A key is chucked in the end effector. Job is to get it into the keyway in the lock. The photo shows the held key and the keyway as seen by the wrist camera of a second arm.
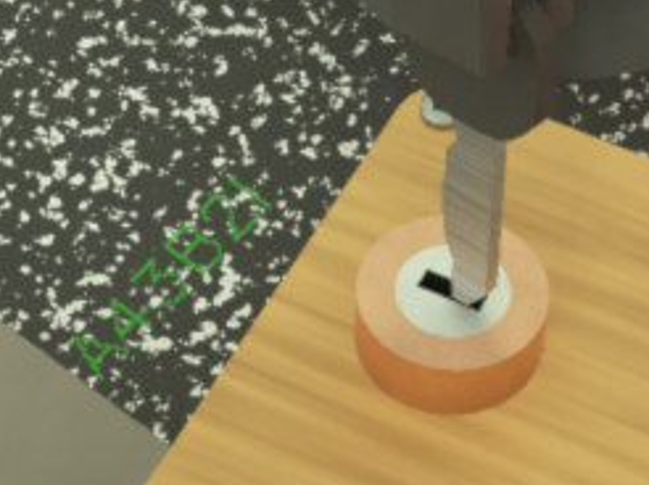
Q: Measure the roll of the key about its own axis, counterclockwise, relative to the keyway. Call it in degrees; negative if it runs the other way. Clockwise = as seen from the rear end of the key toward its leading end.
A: -17

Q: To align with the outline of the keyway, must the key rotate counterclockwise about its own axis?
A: yes

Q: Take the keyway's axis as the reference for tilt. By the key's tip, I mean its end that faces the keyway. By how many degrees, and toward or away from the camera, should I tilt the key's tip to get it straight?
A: 11 degrees, away from the camera.

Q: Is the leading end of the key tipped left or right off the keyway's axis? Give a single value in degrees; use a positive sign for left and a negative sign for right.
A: -1

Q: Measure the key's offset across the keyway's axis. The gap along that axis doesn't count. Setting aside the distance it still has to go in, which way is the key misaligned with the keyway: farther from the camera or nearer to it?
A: Nearer

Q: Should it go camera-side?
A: No.
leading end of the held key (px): [465, 296]
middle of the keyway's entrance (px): [452, 290]
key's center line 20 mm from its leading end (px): [473, 158]
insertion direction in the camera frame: [-0.05, 0.59, 0.81]
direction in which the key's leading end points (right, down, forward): [-0.04, 0.74, 0.68]
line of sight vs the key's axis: 48°
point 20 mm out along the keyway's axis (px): [461, 178]

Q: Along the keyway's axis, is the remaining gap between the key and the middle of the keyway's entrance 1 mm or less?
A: yes
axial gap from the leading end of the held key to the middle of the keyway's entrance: 1 mm
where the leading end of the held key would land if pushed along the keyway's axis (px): [465, 299]
